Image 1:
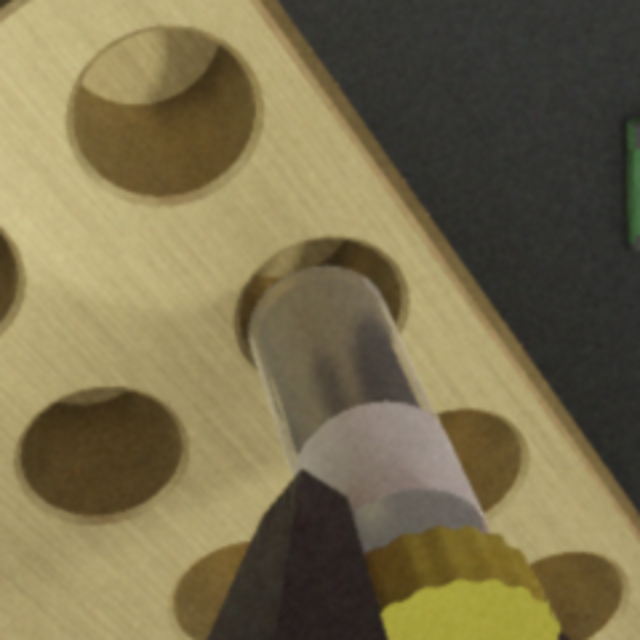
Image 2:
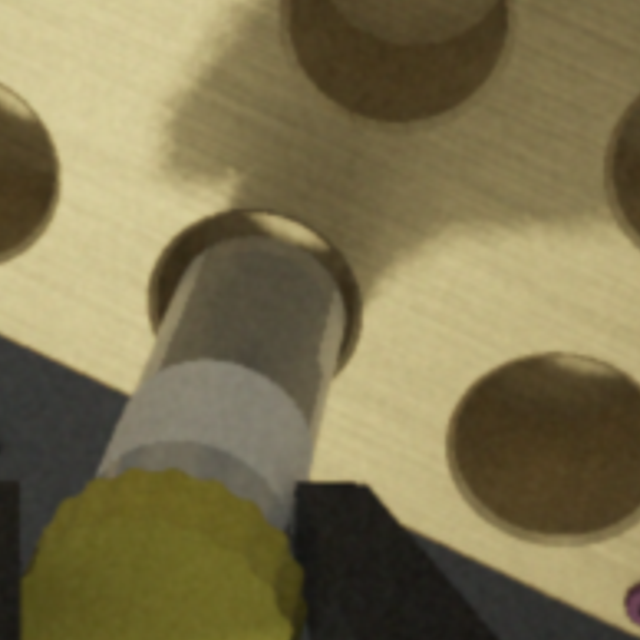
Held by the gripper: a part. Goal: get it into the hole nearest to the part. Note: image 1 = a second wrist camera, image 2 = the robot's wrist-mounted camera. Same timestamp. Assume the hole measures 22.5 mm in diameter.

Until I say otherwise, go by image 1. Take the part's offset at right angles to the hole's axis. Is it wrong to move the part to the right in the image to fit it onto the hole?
No
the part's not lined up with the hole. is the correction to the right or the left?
to the right
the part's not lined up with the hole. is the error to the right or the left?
to the left
